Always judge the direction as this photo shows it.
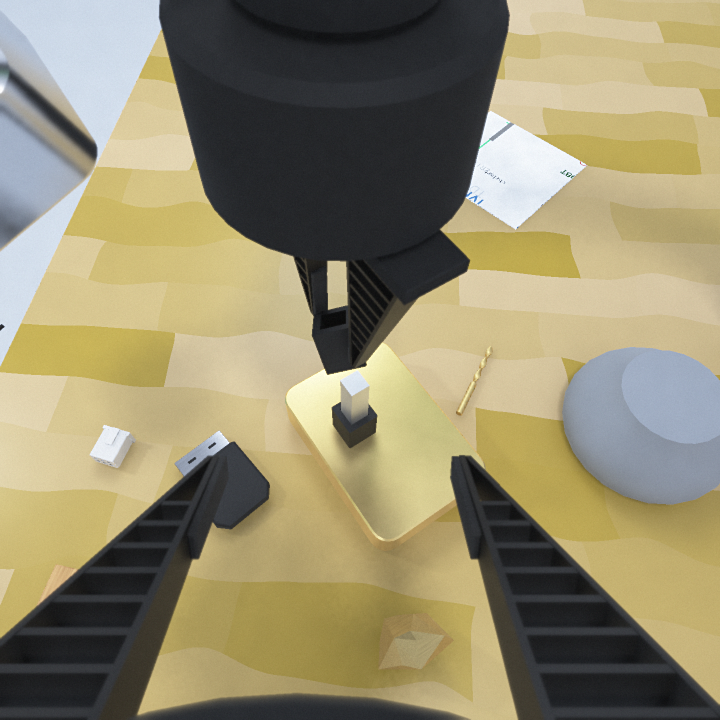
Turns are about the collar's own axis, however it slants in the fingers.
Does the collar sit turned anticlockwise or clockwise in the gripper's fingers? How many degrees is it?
30° clockwise
